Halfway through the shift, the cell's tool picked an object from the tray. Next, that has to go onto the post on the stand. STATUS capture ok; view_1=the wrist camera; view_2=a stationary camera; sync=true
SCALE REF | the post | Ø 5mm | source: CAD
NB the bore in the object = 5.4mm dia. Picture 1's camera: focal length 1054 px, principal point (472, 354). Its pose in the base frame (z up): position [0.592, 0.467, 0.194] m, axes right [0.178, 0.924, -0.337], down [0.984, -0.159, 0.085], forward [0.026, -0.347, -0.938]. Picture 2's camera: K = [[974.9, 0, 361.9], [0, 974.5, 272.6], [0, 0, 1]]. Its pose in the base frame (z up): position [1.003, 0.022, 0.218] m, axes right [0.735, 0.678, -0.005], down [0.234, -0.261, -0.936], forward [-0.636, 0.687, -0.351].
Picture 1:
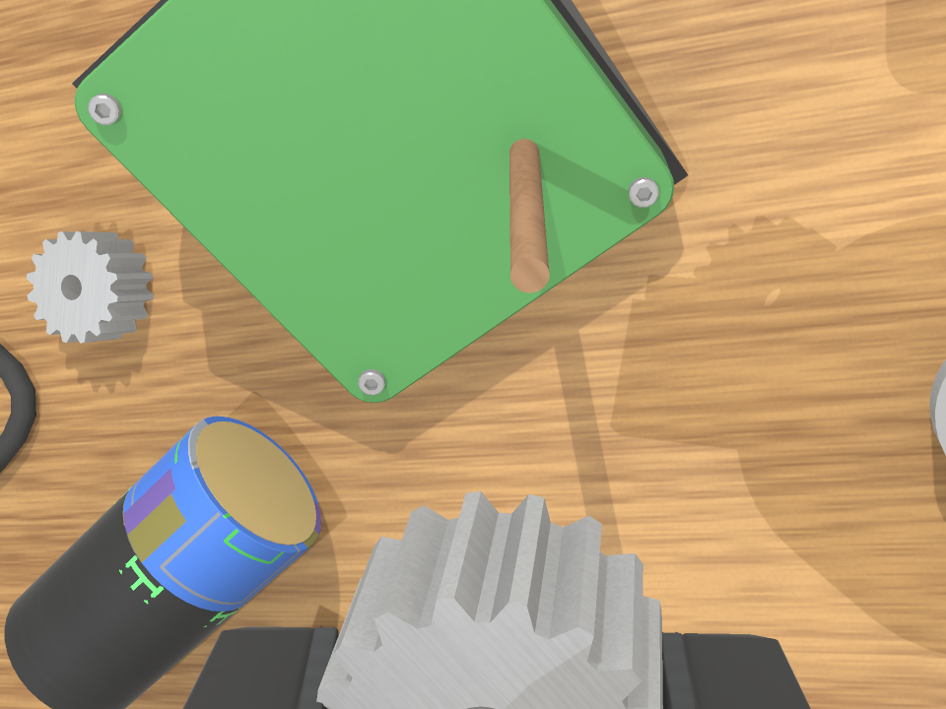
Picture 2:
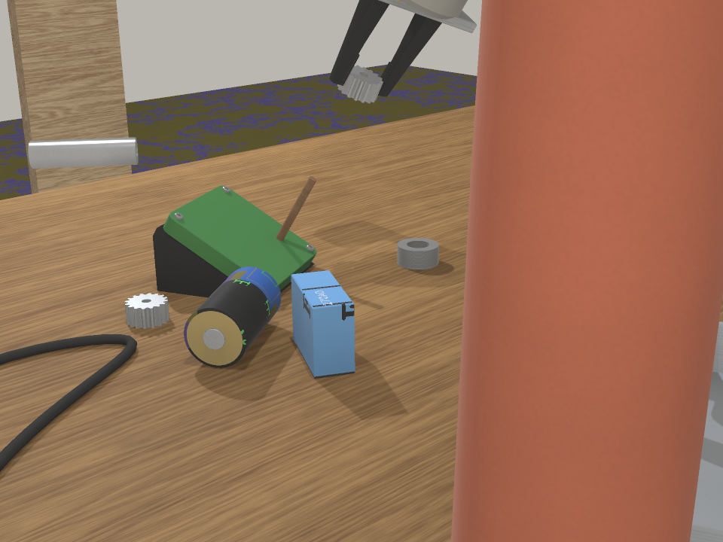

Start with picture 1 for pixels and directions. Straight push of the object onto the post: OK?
Not yet. Tilt the object's back end 7° right and 3° away from the camera, pivoting on its leading end. Shift the object 3 mm right. Then push it straight on.
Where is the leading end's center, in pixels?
(507, 618)
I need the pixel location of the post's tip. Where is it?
(529, 275)
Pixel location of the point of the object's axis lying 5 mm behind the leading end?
(499, 663)
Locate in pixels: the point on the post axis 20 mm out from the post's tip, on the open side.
(533, 351)
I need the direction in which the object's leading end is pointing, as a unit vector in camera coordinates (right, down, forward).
[0.15, -0.45, 0.88]
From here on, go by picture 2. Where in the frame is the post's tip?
(313, 178)
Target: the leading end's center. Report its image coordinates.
(356, 92)
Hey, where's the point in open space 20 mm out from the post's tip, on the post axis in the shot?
(327, 152)
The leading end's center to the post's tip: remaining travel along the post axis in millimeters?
62 mm
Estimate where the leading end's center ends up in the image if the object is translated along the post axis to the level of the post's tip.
(309, 177)
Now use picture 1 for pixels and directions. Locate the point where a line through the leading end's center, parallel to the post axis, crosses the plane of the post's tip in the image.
(506, 275)
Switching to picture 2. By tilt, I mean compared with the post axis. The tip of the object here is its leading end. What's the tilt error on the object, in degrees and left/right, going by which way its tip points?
7° right
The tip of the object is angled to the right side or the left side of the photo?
It is angled to the right side.
